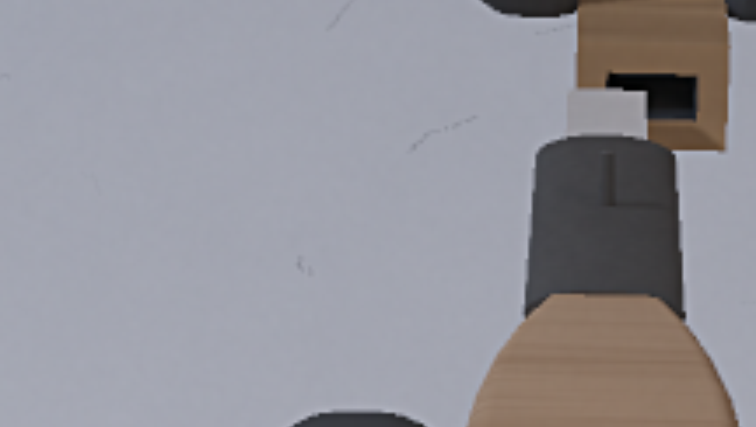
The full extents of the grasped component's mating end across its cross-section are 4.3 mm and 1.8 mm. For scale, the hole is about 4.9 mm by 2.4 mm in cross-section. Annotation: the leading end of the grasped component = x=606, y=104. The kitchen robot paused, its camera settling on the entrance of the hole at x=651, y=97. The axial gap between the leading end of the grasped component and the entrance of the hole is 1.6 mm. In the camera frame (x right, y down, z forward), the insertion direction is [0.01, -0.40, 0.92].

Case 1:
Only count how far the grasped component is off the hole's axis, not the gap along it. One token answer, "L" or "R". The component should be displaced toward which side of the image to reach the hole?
R
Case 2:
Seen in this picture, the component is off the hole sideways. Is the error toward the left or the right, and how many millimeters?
Toward the left, 3 mm
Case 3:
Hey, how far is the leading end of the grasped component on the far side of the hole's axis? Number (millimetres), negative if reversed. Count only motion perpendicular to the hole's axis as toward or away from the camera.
0
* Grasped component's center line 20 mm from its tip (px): x=605, y=220
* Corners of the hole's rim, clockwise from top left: x=608, y=74, x=696, y=77, x=694, y=119, x=607, y=116
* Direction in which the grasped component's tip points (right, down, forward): [0.01, -0.41, 0.91]
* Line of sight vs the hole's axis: 16.1°
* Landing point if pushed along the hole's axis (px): x=606, y=96
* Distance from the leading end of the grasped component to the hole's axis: 3 mm
